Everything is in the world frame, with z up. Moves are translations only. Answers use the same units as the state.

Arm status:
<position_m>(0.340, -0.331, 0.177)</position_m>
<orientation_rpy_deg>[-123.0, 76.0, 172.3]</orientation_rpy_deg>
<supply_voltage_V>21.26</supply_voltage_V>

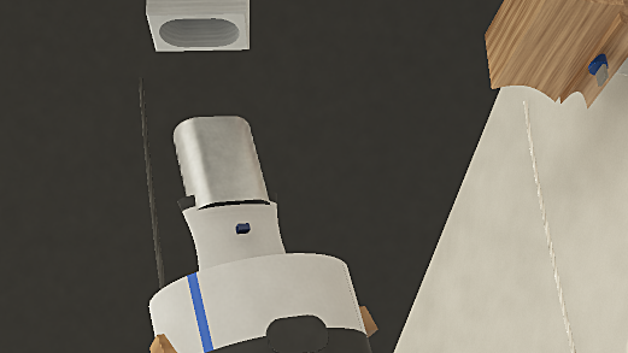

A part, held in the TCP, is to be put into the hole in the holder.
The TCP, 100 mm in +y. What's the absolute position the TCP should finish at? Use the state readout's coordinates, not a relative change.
(0.340, -0.231, 0.177)
